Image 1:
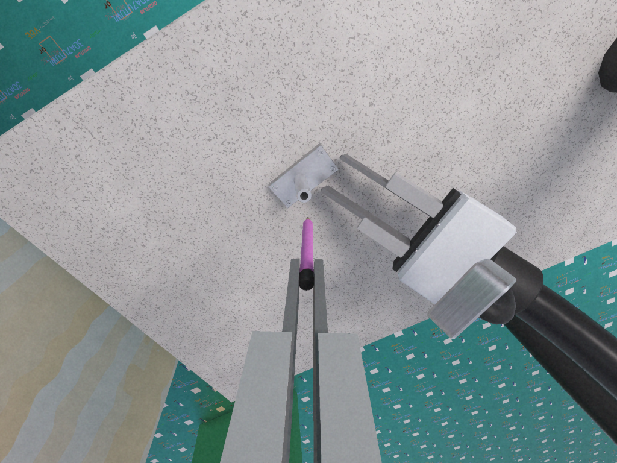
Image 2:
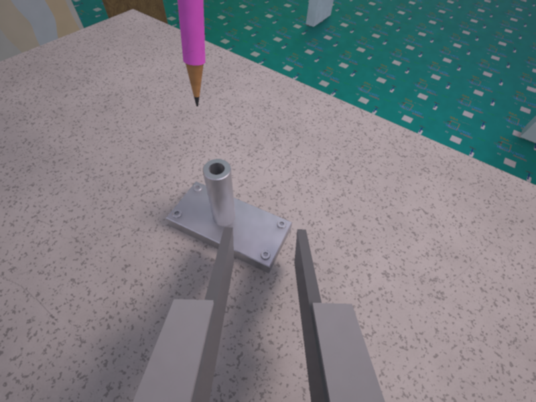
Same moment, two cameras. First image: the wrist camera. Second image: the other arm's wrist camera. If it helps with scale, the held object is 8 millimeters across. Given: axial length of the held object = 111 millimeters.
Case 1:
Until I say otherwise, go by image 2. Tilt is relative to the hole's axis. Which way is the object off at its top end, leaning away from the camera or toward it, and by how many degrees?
Away from the camera, 8°
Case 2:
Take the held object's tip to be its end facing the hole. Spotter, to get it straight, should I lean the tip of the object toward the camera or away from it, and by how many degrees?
Away from the camera, 8°
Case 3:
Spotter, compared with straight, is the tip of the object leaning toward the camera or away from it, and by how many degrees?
Toward the camera, 8°
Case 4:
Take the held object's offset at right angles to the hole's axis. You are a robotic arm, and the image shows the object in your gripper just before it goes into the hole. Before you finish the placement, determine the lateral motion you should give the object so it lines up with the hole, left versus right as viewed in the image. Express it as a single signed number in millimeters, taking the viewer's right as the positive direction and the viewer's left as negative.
+3.9 mm
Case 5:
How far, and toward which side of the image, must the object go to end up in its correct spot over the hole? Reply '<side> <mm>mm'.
right 3.9mm
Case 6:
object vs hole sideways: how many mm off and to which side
3.9 mm, left
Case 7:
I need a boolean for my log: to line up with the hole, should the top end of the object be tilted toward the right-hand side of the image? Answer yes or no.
no
